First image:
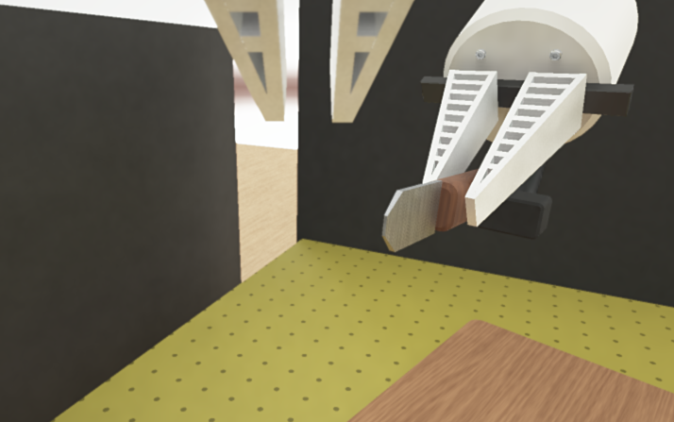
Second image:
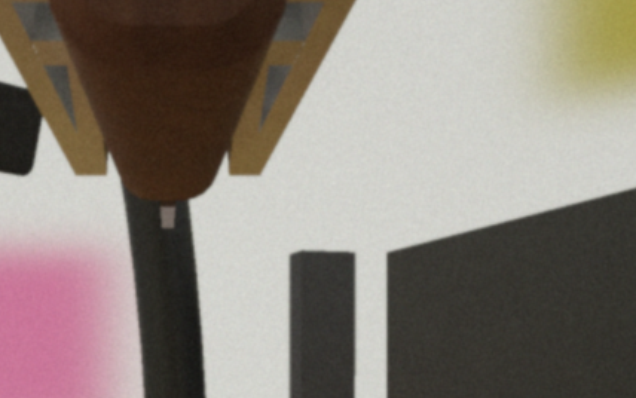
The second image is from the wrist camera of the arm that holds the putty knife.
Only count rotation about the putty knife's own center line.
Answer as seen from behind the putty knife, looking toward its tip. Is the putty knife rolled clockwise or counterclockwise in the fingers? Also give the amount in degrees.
0°

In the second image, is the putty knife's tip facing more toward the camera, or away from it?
away
